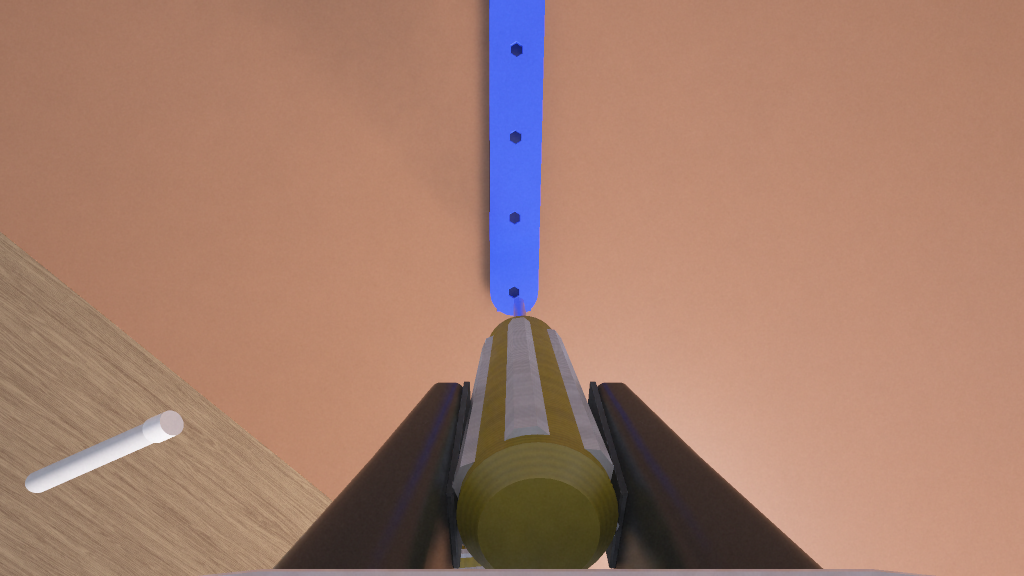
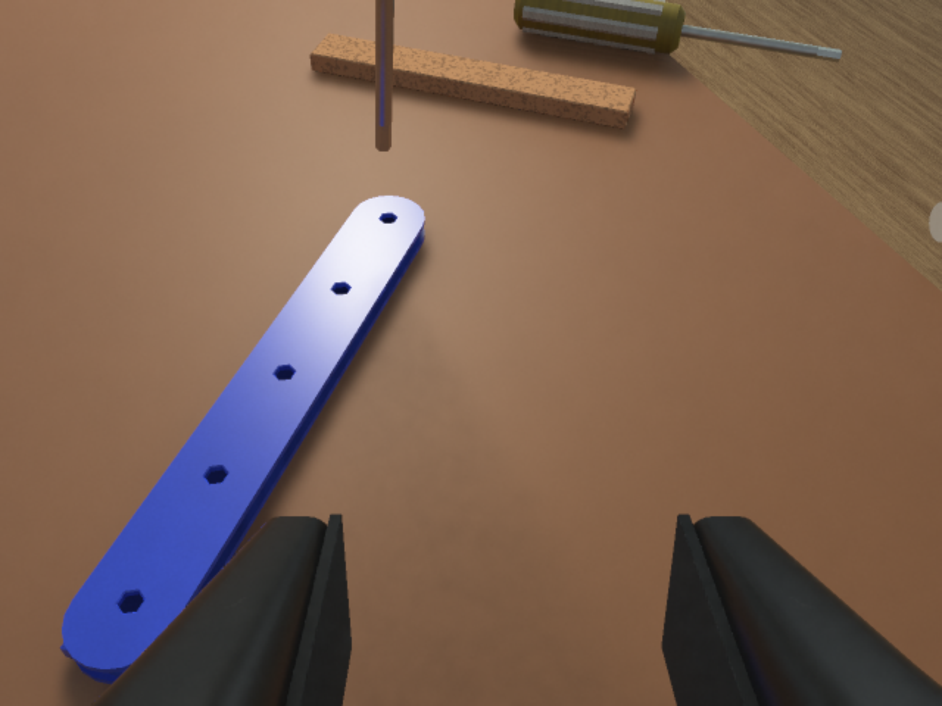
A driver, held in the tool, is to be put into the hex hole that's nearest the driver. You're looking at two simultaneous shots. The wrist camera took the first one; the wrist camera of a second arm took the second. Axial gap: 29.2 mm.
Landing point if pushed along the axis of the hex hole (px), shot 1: (513, 289)
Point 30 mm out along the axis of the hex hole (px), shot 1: (518, 305)
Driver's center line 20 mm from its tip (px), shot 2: (383, 93)
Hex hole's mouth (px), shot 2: (388, 218)
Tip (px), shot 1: (518, 302)
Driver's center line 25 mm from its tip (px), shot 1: (519, 314)
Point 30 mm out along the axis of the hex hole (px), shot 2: (384, 143)
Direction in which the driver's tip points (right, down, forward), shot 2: [-0.08, 0.65, 0.76]
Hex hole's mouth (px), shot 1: (514, 292)
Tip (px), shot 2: (383, 147)
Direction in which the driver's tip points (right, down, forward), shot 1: [0.00, -0.20, 0.98]
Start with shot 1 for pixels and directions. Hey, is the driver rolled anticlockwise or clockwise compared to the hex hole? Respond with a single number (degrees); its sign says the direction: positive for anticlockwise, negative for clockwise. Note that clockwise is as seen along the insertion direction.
0
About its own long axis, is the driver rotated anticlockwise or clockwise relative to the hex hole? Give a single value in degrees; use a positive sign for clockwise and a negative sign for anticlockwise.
0
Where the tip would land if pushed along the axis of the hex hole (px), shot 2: (386, 220)
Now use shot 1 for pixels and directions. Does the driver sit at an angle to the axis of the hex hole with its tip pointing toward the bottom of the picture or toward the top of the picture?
Down
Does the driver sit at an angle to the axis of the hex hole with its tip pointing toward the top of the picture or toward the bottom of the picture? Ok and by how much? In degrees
2 degrees down
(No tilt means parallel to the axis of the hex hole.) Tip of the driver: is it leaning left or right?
Right.
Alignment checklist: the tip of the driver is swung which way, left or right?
right
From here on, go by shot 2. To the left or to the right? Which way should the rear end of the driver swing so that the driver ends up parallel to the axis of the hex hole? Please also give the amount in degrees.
3 degrees left
